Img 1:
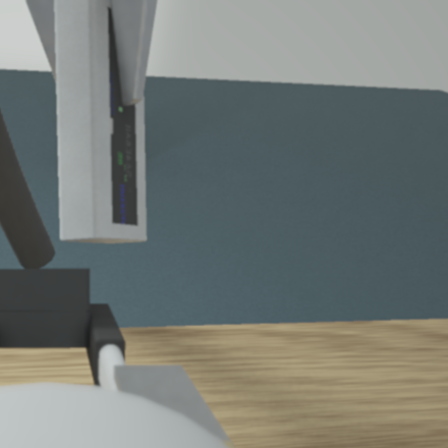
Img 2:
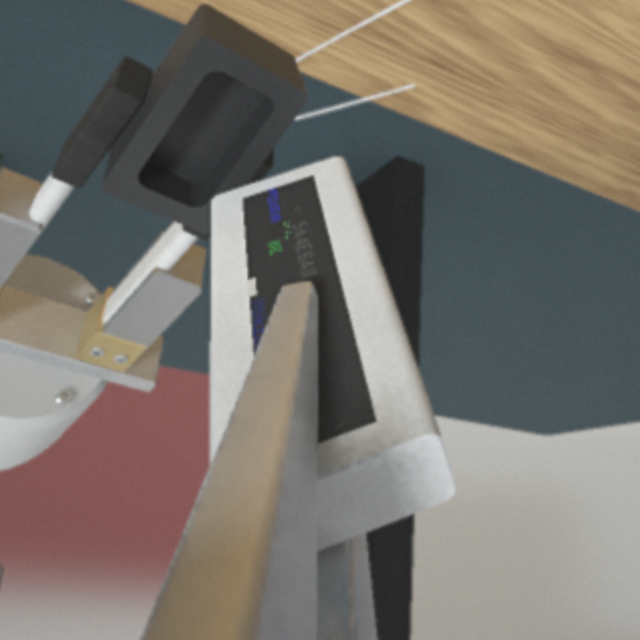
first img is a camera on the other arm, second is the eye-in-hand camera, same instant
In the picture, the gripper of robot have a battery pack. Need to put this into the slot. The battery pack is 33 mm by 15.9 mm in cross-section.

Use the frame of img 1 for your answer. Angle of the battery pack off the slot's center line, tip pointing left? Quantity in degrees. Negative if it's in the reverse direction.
-1

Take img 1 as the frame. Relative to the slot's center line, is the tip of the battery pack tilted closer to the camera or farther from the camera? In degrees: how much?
0°

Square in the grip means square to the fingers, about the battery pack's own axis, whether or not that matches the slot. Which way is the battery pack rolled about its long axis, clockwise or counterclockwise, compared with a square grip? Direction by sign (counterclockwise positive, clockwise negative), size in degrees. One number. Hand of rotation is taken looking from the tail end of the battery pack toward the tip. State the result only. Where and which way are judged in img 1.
0

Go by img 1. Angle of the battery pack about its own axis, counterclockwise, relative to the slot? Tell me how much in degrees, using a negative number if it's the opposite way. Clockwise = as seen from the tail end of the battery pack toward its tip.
-39

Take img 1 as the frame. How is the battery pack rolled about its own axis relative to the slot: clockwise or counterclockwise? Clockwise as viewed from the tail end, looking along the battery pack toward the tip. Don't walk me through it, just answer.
Clockwise
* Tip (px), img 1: [105, 241]
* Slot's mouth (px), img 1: [41, 268]
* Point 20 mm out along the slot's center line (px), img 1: [41, 209]
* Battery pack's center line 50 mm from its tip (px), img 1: [102, 92]
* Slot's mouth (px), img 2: [206, 142]
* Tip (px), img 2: [286, 201]
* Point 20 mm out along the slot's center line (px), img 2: [207, 188]
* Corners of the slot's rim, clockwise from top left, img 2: [211, 65], [279, 102], [201, 211], [132, 182]
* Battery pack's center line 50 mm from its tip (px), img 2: [314, 358]
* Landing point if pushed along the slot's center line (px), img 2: [282, 181]
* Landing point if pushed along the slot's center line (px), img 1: [105, 268]
